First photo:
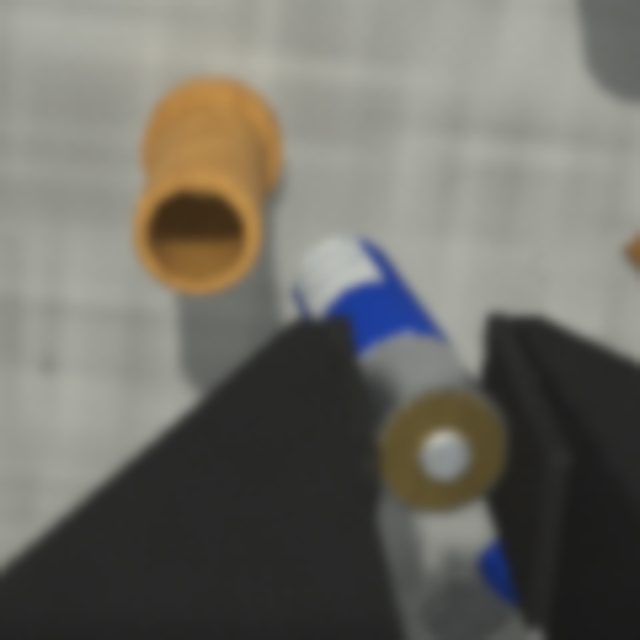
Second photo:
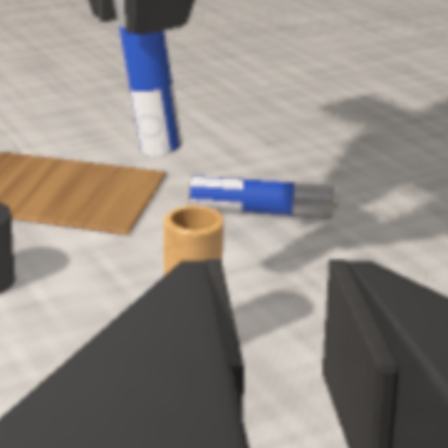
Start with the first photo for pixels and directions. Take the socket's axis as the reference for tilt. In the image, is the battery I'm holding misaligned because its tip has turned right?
No

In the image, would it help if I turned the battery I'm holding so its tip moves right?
Yes

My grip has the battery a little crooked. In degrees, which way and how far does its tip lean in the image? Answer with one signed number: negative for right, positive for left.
7.4°

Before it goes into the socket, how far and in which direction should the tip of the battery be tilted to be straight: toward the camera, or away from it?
6.5° toward the camera

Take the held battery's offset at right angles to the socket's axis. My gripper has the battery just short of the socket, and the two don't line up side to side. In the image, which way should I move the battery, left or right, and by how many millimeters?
Left, 15.9 mm
